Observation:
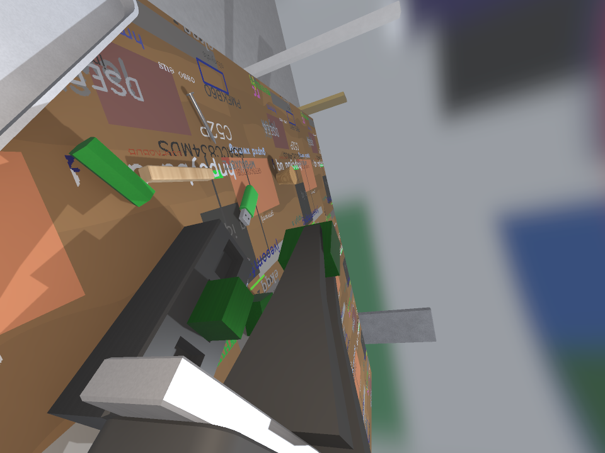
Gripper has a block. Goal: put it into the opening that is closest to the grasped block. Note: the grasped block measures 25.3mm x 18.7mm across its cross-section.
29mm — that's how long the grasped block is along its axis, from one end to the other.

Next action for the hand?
It's lined up and straight, so slide it straight in.
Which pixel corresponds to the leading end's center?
(288, 255)
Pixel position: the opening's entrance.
(230, 264)
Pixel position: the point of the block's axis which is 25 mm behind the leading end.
(328, 248)
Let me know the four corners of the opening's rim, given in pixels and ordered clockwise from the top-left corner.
(229, 238), (243, 258), (230, 290), (213, 270)
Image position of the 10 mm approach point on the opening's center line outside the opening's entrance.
(243, 261)
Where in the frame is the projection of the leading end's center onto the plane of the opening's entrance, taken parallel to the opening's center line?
(229, 264)
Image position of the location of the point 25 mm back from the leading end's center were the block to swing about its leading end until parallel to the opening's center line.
(328, 248)
